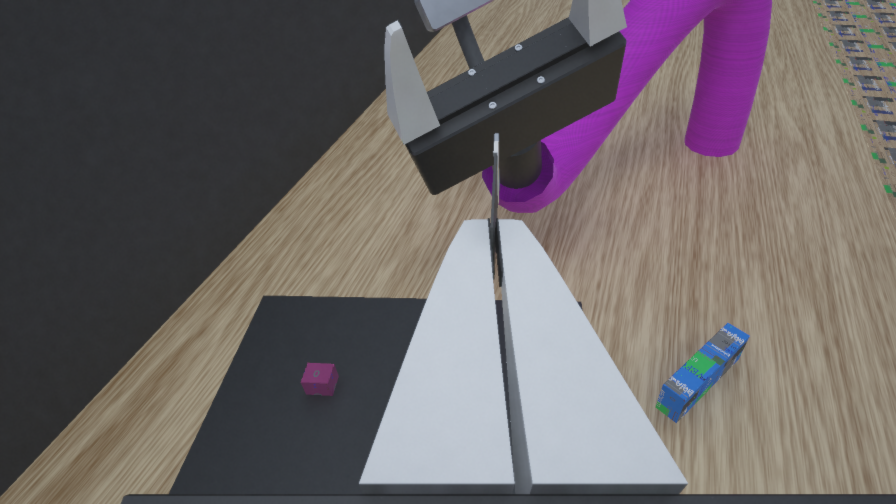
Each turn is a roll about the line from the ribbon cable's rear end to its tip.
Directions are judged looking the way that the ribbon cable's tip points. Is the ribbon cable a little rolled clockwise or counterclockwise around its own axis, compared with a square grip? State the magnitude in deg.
5° counterclockwise
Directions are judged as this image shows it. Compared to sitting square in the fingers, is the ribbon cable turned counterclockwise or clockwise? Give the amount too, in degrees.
5° counterclockwise
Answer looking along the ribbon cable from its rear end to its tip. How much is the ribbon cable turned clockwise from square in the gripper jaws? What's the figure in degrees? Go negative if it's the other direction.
-5
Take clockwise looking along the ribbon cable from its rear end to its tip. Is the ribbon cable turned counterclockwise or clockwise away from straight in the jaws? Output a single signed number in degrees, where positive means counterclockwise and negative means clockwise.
+5
